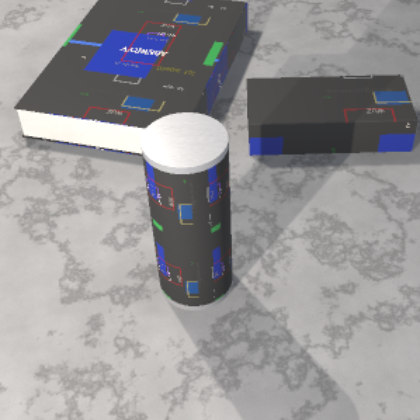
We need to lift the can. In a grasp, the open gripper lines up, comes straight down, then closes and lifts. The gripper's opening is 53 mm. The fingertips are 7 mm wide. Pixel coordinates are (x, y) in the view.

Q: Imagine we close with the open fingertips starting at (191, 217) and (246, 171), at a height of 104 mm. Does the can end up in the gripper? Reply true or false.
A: false
